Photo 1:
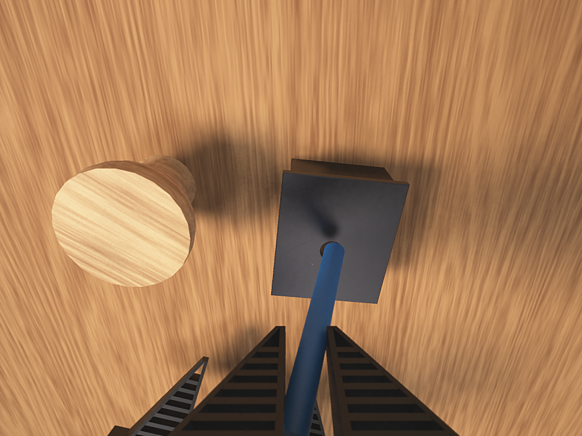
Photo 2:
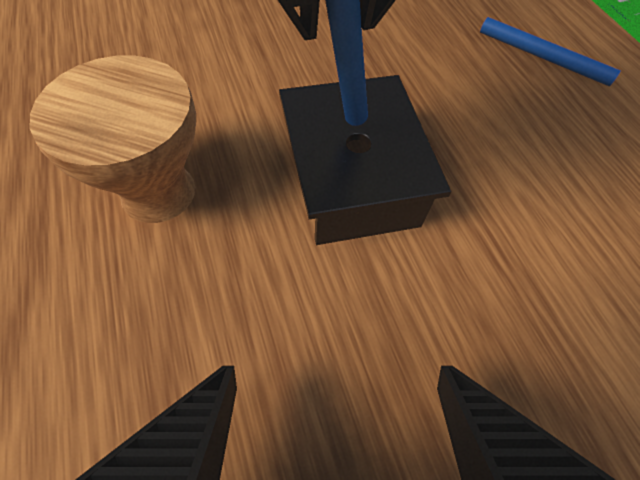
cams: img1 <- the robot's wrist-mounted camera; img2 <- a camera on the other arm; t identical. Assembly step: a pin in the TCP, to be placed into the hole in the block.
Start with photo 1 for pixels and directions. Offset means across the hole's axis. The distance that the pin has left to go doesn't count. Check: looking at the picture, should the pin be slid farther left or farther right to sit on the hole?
Farther left
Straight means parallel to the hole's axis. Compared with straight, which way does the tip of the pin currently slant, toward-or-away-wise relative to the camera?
Toward the camera
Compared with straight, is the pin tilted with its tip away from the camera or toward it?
It's tilted with its tip toward the camera.
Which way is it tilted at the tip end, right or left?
right
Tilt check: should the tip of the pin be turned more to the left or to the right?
left
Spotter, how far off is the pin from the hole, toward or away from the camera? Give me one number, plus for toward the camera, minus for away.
+5.3 mm
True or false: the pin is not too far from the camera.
True
